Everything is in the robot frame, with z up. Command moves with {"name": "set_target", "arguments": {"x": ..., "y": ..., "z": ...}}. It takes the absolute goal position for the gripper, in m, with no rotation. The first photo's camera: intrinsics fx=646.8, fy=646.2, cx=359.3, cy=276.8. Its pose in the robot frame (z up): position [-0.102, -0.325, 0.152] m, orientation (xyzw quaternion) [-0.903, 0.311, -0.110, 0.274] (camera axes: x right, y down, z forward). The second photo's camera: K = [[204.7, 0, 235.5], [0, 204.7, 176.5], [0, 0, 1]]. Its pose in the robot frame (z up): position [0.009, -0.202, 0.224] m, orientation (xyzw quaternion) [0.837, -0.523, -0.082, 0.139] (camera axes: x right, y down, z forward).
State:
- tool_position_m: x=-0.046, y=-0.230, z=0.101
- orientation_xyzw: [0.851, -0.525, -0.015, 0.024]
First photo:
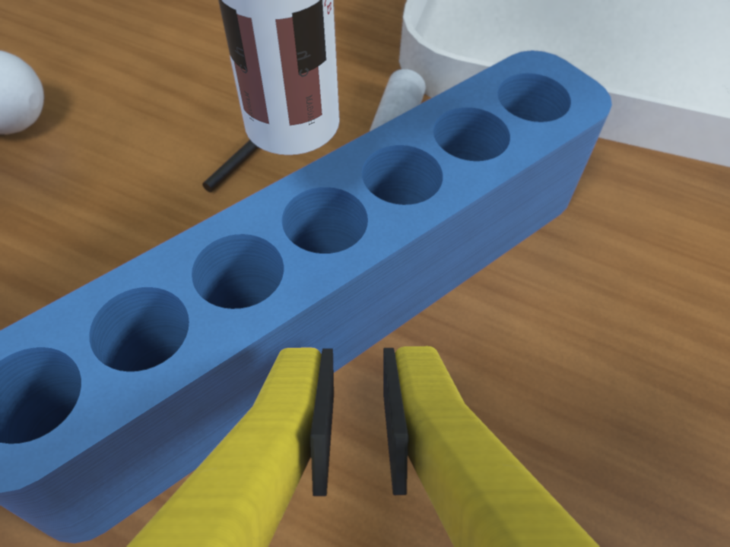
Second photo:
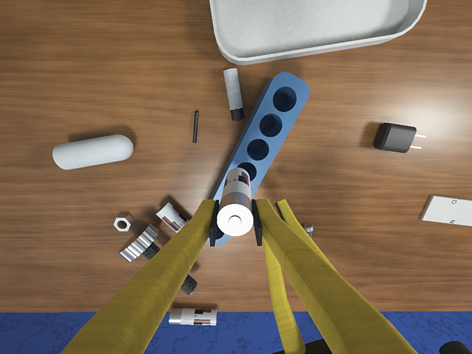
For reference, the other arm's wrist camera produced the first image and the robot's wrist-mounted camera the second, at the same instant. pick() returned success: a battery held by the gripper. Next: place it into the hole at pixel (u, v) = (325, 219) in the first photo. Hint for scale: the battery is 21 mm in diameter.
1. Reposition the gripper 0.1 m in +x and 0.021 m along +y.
{"name": "set_target", "arguments": {"x": 0.054, "y": -0.209, "z": 0.101}}
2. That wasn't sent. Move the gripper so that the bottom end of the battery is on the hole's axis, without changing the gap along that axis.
{"name": "set_target", "arguments": {"x": -0.044, "y": -0.239, "z": 0.101}}
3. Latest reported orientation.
[0.851, -0.525, -0.015, 0.024]
